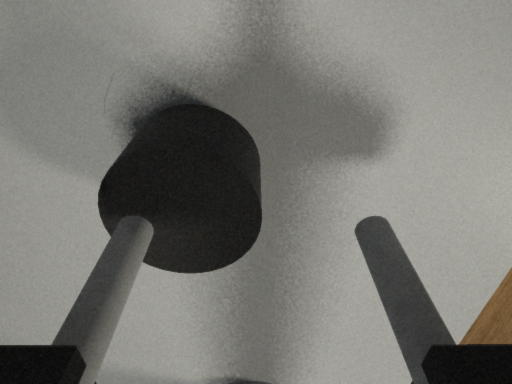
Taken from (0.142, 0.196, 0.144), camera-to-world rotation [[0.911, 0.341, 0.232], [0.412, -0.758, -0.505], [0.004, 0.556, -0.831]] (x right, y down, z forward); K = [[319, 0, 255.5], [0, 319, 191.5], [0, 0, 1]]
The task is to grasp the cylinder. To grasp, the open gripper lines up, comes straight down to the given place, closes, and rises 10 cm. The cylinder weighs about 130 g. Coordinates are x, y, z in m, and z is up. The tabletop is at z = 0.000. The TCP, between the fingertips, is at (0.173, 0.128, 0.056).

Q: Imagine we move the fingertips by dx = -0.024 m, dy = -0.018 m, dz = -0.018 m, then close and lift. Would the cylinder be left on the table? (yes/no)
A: no

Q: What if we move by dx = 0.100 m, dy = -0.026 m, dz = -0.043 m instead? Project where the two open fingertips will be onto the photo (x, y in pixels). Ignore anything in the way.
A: (331, 264) and (454, 264)

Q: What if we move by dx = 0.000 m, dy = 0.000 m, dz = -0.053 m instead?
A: (182, 158) and (326, 158)

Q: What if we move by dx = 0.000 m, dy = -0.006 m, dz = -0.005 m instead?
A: (153, 229) and (341, 229)

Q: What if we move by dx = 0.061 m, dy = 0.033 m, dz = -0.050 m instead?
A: (322, 152) and (471, 152)
